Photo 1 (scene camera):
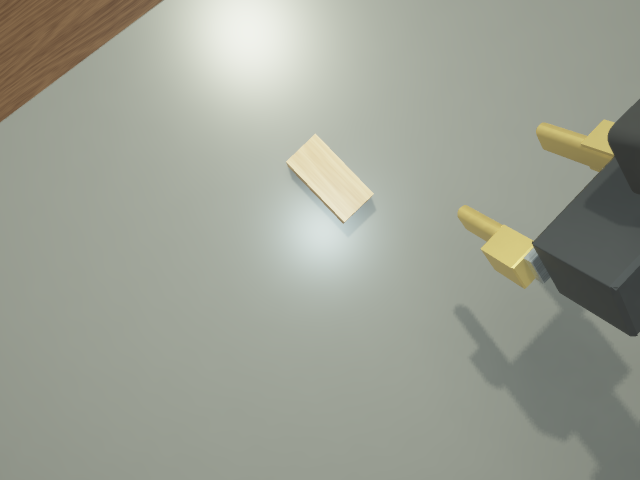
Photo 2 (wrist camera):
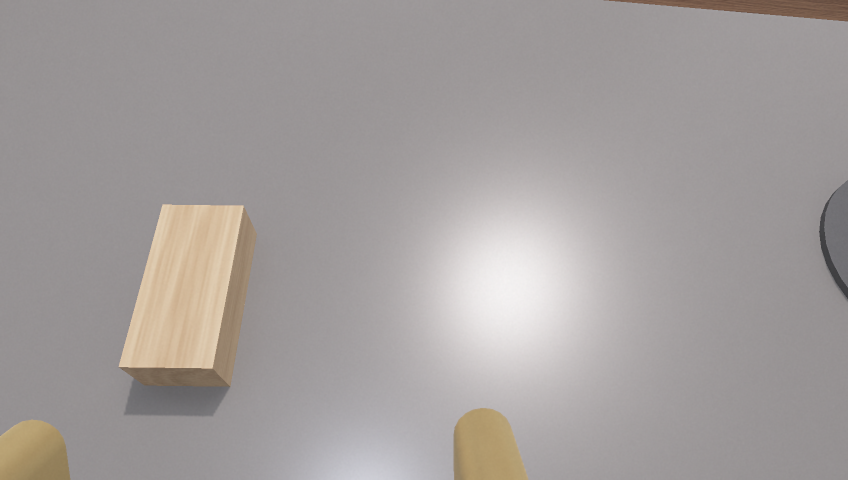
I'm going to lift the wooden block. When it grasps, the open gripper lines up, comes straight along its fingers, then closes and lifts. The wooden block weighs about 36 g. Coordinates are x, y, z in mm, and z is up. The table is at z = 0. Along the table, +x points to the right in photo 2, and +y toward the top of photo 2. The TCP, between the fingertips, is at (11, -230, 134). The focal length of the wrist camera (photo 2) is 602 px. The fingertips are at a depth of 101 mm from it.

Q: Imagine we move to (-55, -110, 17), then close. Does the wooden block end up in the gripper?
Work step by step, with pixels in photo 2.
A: Open fingertips: (137, 221) and (283, 218)
Their height above the table: 17 mm
Way in: clear.
The fingers overlap it by 18 mm from their tips.
Width at the pads: 35 mm
Once gripped, the pads press on it head-on.
Weight: about 36 g
Center of mass: (195, 293)
The pads can hold that.
Answer: Yes
